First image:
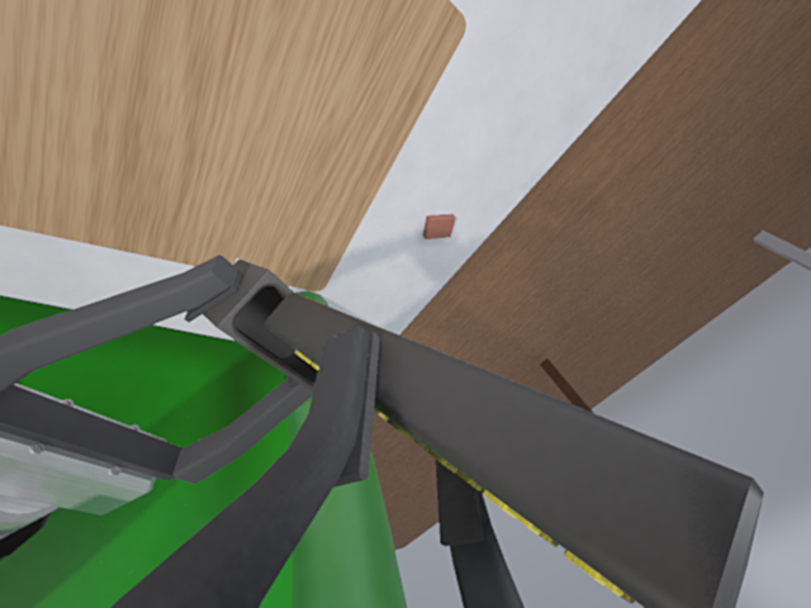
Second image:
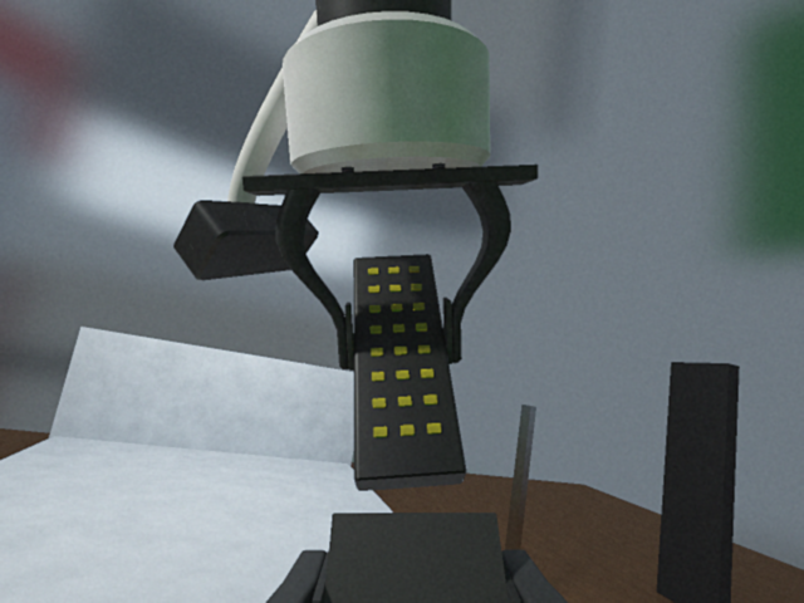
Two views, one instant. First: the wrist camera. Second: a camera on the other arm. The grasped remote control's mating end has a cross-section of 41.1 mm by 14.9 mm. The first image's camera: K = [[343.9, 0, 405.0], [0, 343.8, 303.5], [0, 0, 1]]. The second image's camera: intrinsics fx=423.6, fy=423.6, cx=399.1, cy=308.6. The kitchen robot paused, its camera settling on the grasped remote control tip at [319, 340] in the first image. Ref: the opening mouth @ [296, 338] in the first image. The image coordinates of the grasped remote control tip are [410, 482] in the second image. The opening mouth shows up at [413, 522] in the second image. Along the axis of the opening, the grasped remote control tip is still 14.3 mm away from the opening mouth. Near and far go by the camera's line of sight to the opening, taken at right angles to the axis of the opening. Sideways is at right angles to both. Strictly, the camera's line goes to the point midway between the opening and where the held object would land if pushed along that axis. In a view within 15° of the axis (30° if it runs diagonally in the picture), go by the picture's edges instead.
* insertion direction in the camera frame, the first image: [-0.66, -0.21, 0.72]
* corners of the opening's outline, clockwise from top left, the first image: [270, 280], [348, 348], [318, 387], [228, 326]
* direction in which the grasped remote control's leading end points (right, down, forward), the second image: [0.07, 0.78, -0.62]
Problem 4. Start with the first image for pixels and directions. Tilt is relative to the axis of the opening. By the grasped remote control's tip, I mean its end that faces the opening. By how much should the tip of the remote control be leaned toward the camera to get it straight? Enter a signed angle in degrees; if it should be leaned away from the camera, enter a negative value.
4.0°
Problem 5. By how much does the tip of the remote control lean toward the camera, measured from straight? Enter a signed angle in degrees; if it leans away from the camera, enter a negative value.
-4.0°
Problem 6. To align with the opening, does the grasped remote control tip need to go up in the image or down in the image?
down
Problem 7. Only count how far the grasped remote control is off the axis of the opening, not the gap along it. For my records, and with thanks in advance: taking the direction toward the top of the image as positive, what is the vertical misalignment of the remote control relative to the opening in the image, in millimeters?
+4 mm
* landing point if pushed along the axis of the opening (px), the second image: [411, 524]
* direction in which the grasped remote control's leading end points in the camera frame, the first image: [-0.62, -0.18, 0.76]
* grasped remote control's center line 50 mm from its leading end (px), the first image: [403, 391]
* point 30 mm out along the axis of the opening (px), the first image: [336, 364]
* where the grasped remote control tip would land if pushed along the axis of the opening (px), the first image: [301, 330]
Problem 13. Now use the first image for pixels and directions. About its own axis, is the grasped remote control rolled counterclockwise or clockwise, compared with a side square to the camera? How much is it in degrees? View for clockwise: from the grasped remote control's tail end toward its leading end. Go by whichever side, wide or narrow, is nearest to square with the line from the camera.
clockwise, 6.7 degrees
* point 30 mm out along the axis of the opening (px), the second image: [411, 437]
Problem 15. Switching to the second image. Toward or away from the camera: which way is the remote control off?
Away from the camera
